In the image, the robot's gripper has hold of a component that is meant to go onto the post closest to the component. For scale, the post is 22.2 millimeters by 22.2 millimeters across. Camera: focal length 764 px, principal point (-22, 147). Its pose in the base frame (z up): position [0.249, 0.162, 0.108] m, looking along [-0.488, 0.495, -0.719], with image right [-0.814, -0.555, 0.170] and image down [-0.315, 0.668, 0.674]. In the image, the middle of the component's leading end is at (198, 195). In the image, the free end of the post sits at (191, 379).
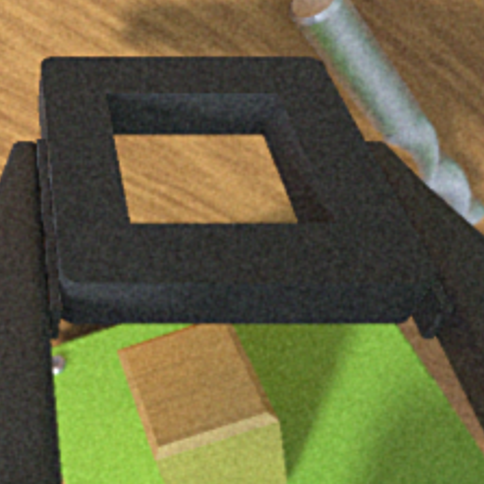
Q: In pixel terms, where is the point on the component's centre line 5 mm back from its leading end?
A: (205, 169)
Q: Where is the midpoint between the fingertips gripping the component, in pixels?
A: (194, 153)
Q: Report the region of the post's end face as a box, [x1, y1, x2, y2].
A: [124, 318, 266, 447]
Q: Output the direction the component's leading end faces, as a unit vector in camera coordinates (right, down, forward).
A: [0.00, 0.73, 0.68]
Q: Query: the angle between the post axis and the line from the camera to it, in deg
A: 25.7
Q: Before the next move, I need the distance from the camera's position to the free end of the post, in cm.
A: 15.0 cm
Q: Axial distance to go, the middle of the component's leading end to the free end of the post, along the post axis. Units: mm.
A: 47.4 mm
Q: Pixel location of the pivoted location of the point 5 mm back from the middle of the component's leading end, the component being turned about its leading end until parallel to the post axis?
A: (193, 172)
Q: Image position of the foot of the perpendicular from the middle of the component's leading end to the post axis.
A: (147, 228)
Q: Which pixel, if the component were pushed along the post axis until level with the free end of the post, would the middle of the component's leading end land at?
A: (230, 353)
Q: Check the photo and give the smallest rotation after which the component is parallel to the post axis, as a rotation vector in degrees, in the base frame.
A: [0, 0, 19]
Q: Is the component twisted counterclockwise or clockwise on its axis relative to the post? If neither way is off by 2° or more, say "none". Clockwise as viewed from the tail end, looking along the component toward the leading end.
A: Clockwise
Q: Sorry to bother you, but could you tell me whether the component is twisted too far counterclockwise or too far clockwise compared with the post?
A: Clockwise
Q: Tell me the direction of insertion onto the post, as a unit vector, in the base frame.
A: [-0.80, 0.60, 0.00]
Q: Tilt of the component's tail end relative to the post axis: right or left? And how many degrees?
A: 18.7° right
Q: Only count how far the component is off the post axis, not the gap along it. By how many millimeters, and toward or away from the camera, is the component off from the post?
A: 3.8 mm away from the camera.
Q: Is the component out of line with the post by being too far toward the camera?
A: No
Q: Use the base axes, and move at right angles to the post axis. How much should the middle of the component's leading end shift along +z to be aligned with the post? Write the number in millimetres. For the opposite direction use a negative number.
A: 2.5
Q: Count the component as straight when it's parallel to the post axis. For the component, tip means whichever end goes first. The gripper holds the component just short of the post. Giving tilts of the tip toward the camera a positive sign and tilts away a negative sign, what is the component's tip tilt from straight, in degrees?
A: +3.4°
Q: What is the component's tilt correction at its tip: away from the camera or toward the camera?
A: The tip needs 3.4° away from the camera.
